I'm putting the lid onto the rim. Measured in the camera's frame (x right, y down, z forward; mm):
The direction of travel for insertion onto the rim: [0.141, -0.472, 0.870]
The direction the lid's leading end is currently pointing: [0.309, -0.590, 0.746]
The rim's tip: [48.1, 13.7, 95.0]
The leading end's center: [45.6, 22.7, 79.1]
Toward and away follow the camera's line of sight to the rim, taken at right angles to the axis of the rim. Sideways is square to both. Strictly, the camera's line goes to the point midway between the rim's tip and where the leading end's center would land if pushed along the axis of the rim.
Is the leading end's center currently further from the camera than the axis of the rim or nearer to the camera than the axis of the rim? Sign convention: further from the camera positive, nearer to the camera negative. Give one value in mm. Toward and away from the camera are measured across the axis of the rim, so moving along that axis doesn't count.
+0.3
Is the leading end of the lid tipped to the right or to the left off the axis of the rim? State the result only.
right
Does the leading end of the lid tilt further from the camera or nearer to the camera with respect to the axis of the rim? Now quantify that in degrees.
nearer, 2.5 deg
